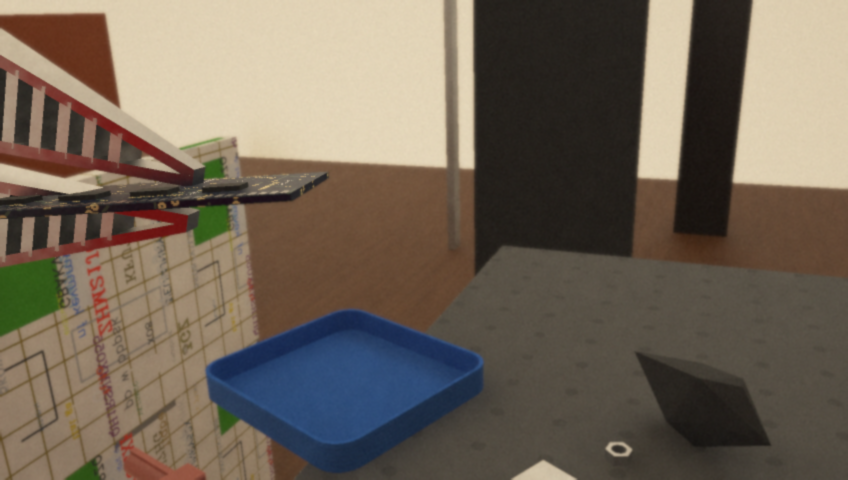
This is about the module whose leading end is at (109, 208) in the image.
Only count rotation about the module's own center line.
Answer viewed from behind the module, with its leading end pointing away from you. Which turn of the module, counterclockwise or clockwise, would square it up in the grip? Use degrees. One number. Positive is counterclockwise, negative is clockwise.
+14.8

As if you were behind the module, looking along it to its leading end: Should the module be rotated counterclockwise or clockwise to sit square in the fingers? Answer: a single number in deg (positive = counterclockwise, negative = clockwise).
+14.8

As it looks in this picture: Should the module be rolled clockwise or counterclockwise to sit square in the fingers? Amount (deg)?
Clockwise, 14.8°

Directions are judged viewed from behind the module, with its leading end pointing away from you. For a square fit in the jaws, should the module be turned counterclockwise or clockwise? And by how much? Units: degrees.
Counterclockwise, 14.8°
